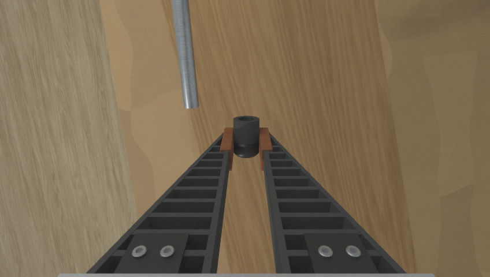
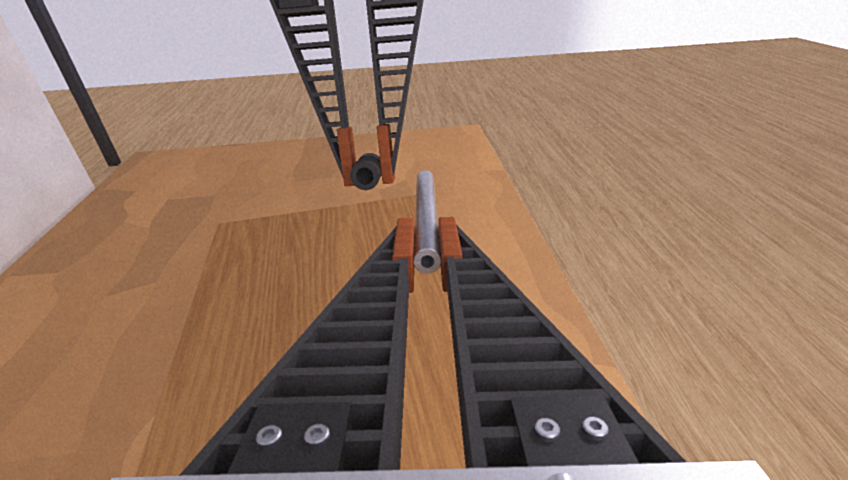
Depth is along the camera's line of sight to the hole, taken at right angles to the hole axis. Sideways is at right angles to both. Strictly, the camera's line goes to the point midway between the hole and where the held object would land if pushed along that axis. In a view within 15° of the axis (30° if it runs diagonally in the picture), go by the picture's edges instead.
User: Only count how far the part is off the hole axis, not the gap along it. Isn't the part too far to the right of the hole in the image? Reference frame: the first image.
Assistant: No

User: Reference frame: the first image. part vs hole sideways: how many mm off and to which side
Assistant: 33.9 mm, left

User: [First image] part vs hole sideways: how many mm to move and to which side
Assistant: 33.9 mm, right

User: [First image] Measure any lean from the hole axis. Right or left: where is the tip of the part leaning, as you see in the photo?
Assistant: right

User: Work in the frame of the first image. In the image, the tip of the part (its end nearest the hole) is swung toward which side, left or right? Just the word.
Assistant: right

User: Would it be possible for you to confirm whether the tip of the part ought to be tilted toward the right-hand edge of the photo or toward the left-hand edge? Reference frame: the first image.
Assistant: It ought to be tilted toward the left-hand edge.

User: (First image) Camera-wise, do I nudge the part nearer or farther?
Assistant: nearer
